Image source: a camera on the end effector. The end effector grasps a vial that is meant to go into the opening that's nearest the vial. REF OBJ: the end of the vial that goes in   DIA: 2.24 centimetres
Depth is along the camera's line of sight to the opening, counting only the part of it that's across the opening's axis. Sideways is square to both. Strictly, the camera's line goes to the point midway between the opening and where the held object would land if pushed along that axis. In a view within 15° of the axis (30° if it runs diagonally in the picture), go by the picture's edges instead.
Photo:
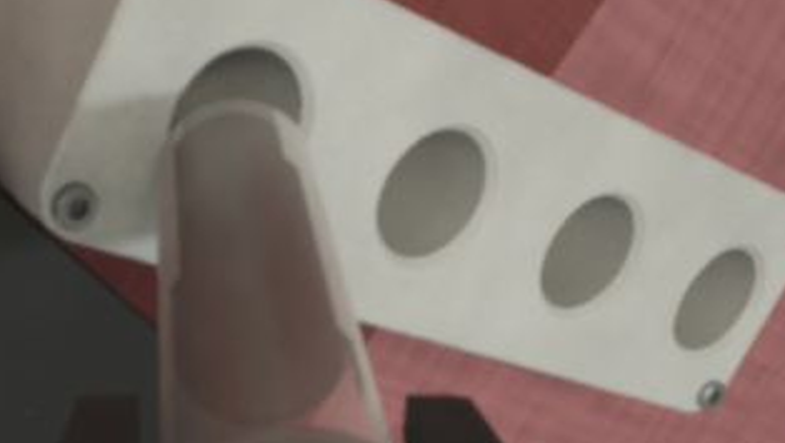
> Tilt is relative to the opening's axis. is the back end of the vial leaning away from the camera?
no
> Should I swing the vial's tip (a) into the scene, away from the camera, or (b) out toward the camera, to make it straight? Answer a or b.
b
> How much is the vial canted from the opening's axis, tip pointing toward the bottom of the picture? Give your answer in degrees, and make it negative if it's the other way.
-15
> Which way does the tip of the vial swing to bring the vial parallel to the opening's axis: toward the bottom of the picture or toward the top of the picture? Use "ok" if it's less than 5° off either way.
Down
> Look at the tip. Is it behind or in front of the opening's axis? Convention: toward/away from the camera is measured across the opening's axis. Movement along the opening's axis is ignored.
In front
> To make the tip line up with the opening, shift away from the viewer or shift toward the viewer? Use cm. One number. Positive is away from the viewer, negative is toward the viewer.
0.21
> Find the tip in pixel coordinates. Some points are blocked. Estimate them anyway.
(234, 171)
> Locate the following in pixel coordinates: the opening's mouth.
(242, 125)
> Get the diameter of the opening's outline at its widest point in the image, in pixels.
158 px
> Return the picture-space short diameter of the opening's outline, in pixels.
120 px
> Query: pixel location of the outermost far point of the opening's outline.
(291, 158)
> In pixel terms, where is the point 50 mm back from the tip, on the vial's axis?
(257, 334)
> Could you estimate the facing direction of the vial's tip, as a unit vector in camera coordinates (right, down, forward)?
[0.00, -0.47, 0.88]
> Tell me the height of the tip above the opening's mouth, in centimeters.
0.65 cm
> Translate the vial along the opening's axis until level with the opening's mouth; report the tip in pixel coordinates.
(210, 155)
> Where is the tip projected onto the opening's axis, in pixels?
(267, 141)
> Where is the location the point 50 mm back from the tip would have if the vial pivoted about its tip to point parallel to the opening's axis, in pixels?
(460, 325)
